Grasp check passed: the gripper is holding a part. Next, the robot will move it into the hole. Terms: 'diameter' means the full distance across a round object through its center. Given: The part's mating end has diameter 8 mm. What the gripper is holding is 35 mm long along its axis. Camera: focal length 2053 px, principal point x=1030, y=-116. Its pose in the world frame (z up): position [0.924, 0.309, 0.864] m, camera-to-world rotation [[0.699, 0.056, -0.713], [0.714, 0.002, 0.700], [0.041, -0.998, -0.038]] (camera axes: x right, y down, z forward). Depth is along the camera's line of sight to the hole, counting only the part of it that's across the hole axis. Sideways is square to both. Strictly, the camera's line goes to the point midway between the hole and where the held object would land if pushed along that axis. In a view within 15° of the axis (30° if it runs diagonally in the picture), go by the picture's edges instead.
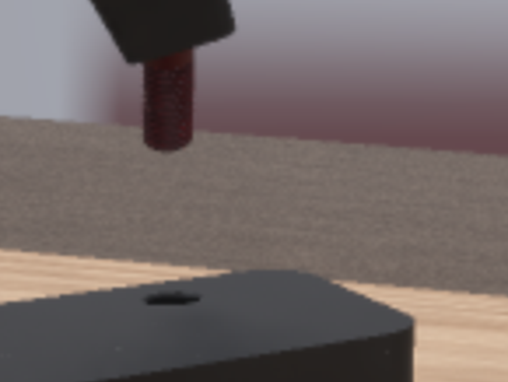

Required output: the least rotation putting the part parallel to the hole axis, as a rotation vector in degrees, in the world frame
[-11, -26, 0]
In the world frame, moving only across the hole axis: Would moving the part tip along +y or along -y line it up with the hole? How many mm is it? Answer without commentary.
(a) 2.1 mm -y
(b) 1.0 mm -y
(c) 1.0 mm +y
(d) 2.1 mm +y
c
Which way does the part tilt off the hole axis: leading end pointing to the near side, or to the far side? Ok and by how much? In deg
28° to the far side
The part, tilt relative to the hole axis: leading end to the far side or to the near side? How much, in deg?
28° to the far side
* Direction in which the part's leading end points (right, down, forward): [-0.21, 0.85, 0.47]
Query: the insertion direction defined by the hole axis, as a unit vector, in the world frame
[0.00, 0.00, -1.00]
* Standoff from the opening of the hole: 26.8 mm
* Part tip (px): x=167, y=138
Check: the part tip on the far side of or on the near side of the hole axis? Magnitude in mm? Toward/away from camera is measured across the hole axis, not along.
Can't tell exactly from this view: probably between 4.0 mm to the near side and 7.0 mm to the far side. A closer look or another angle would help.
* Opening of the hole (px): x=172, y=298
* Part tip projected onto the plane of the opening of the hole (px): x=163, y=297
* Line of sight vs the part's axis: 52°
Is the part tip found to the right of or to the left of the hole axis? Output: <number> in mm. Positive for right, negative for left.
-1.3
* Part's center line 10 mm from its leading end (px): x=168, y=90
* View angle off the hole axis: 77°
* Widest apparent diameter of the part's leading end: 50 px
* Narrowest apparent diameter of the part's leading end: 28 px
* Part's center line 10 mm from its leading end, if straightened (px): x=169, y=79
